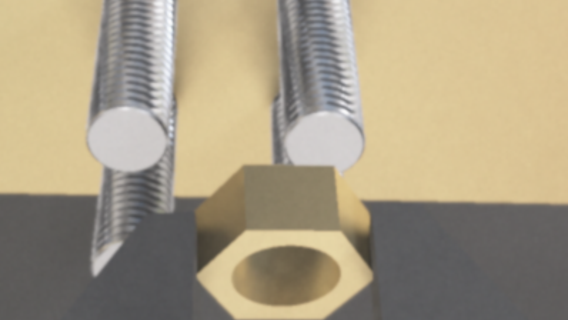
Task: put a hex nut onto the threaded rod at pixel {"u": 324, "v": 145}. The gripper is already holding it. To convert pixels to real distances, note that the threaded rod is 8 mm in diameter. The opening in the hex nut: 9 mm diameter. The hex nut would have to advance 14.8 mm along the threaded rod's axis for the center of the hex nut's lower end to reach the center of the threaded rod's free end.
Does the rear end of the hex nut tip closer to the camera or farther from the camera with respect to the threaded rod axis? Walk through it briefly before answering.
Leading end at (282, 209)
10 mm back along its center line: (288, 310)
If it were straight, that would be at (285, 291)
The difference has a component of 21.1 px farther from the camera
At about 9.11 px/mm, that's 21.1 / 9.11 = 2.3 mm
Its rear end leans asin(2.3 / 10) = 13° that way, so its leading end points closer to the camera
=> farther
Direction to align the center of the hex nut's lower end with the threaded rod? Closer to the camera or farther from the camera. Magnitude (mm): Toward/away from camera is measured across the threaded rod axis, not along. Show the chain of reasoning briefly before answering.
Leading end at (282, 209), threaded rod at (324, 145)
Gap along the axis ≈ 14.8 mm
Pushed straight on, it lands at (278, 105)
Its miss has a component of 42.8 px closer to the camera
Scale that way ≈ 8.55 px/mm
Offset = 42.8 / 8.55 = 5.0 mm
=> 5.0 mm farther
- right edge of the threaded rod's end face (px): (365, 143)
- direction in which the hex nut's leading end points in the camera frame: [-0.07, -0.78, 0.62]
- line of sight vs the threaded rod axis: 38°
